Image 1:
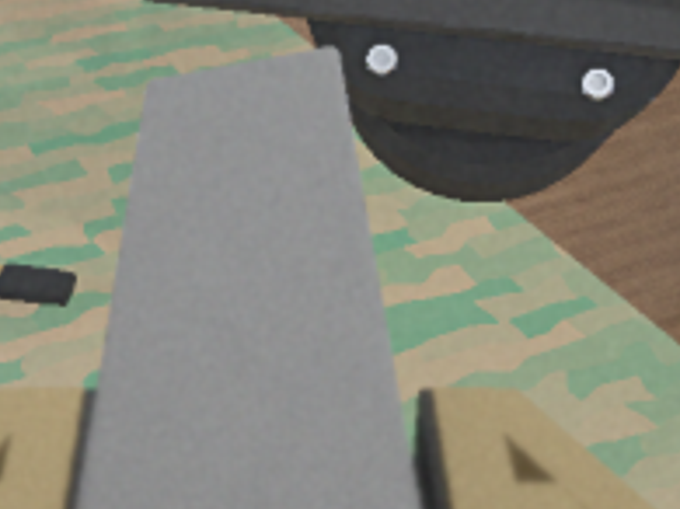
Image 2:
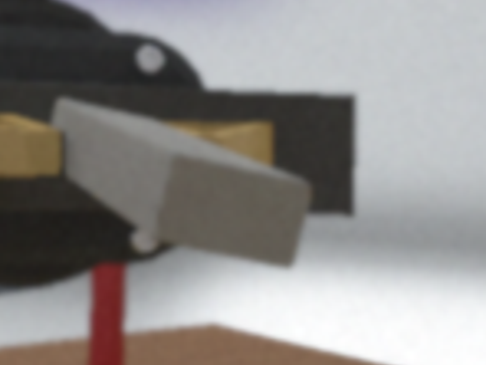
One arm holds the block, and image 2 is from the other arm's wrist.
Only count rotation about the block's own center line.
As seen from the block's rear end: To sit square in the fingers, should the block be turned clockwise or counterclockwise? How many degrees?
11° clockwise
